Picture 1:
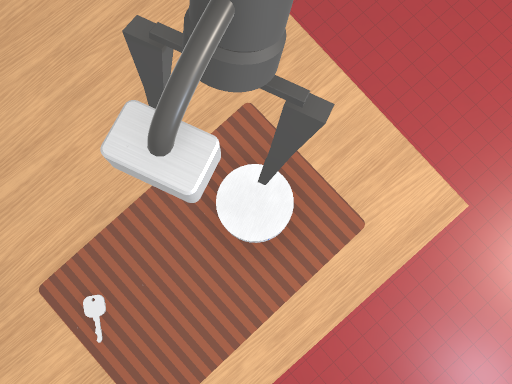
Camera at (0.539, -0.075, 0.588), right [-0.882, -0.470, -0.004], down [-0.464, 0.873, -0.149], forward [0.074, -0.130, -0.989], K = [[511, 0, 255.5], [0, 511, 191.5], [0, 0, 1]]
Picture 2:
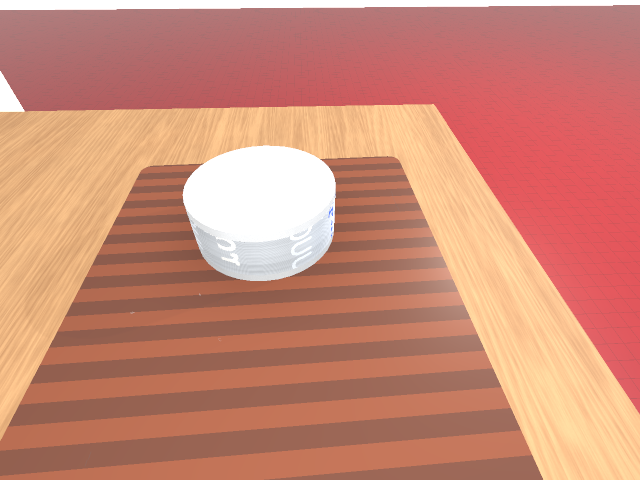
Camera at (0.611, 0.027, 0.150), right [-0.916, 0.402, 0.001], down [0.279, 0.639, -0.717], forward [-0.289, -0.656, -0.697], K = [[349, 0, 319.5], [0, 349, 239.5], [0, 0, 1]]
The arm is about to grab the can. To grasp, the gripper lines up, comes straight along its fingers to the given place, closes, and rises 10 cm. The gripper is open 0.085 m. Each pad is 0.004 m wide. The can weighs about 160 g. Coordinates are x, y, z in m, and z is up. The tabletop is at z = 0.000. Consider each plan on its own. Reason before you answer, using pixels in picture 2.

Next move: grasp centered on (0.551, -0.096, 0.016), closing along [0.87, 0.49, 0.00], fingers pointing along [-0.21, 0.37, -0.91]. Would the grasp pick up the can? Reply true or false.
Open fingertips: (278, 291) and (370, 203)
Their height above the table: 0.016 m
Way in: clear.
The fingers overlap it by 0.022 m from their tips.
They meet a corner or a slope.
That's too steep for friction to hold.
Answer: false

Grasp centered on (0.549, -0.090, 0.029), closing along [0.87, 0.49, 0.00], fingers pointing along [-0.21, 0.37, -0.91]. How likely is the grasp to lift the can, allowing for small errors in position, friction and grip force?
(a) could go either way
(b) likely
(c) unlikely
Open fingertips: (285, 282) and (380, 190)
Their height above the table: 0.029 m
Way in: clear.
Between the pads: nothing. They close 0.007 m to the side of it.
Answer: c
